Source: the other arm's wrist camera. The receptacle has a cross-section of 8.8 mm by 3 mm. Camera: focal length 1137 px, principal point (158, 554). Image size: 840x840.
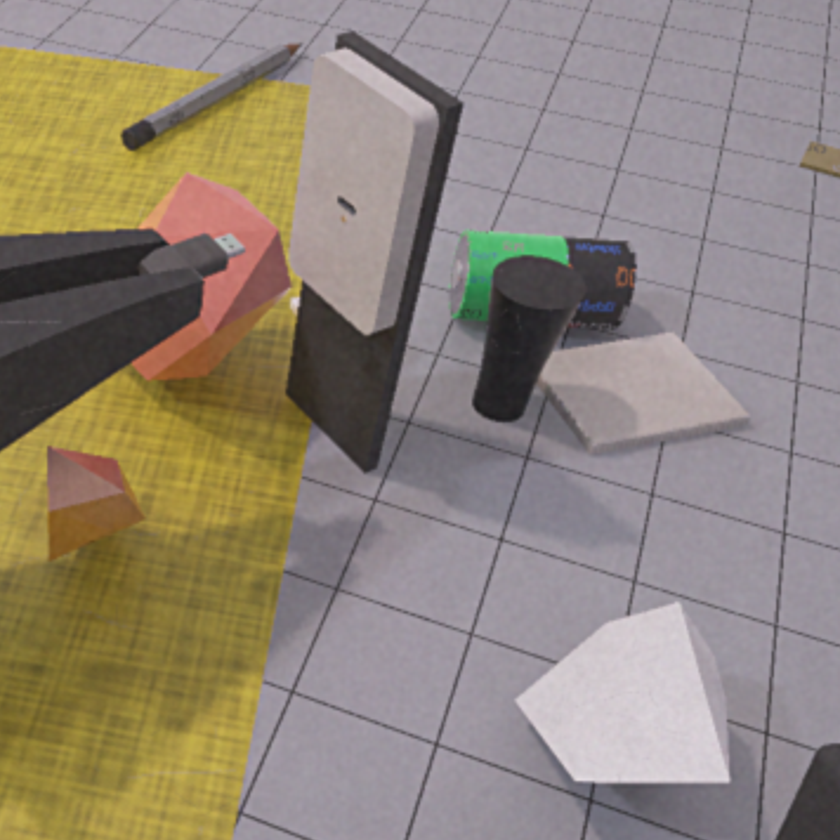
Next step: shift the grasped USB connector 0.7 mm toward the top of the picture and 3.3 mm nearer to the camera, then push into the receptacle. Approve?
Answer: No. Twist the grasped USB connector 3° anticlockwise, as seen from its rear end. Then make that move, and push it straight in.

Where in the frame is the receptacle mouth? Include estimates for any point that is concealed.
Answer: (346, 205)

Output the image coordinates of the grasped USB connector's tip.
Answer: (237, 243)

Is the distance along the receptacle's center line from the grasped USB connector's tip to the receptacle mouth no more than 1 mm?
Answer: No

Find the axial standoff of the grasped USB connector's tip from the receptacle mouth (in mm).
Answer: 35.7 mm

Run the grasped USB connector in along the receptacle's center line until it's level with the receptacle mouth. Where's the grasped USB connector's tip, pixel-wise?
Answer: (340, 209)

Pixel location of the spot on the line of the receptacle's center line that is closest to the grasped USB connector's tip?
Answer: (242, 239)

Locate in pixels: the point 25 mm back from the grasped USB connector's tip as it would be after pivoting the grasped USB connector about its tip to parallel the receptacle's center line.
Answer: (160, 268)
